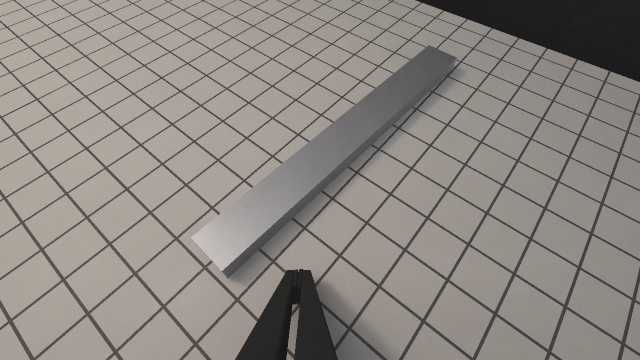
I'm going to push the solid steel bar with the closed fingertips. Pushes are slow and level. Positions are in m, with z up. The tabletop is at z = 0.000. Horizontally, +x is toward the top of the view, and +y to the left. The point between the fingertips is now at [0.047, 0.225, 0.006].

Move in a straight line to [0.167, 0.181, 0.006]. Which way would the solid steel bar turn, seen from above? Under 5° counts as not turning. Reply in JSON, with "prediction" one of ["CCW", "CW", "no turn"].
{"prediction": "no turn"}
